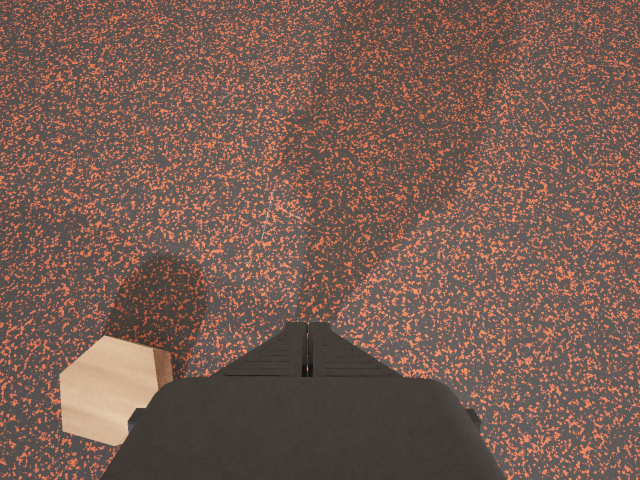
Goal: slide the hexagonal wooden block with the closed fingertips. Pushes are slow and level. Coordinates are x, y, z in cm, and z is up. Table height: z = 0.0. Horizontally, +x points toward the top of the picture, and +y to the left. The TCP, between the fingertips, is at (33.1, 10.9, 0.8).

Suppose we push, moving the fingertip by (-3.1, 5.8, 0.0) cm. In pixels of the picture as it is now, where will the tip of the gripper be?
(144, 422)

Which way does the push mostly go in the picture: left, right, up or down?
left

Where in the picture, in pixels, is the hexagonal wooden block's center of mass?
(120, 387)

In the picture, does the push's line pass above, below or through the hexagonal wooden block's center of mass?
Below it

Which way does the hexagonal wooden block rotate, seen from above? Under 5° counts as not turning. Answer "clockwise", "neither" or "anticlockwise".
clockwise
